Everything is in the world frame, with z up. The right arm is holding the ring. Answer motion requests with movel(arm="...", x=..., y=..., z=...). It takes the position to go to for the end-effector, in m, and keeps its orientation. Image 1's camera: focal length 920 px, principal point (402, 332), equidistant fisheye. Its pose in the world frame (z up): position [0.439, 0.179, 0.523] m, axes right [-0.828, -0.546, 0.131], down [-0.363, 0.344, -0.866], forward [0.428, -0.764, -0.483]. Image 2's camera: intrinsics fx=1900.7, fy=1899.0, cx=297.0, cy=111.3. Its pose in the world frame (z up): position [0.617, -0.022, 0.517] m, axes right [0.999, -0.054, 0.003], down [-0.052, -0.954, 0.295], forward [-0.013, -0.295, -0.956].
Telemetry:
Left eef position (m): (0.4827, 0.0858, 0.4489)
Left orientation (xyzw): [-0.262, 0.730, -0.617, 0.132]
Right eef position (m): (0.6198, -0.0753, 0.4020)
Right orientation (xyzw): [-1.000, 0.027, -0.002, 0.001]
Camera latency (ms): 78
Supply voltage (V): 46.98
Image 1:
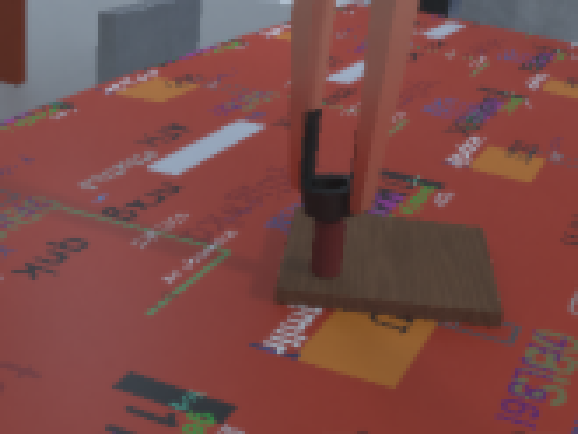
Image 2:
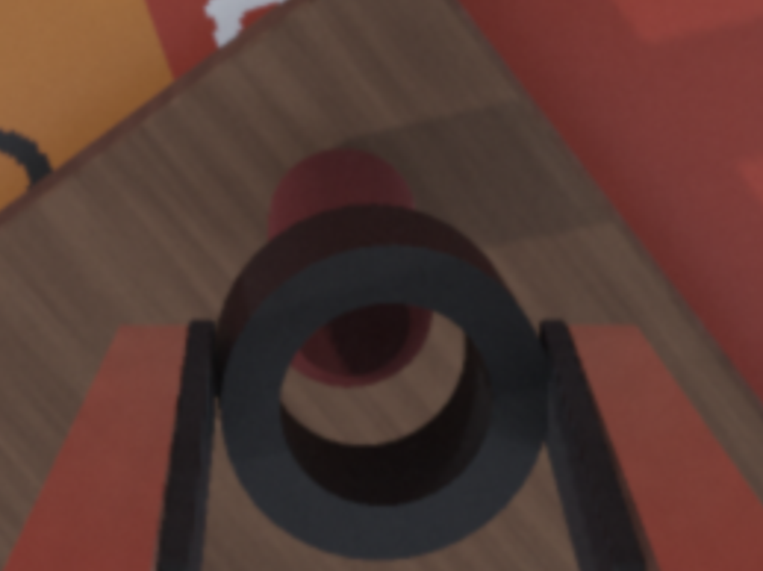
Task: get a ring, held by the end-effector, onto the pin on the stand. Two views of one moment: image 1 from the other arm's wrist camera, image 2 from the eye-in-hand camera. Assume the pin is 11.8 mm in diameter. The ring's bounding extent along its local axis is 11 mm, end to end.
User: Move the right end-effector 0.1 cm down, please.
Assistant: movel(arm="right", x=0.6198, y=-0.0753, z=0.4010)
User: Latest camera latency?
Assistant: 78 ms
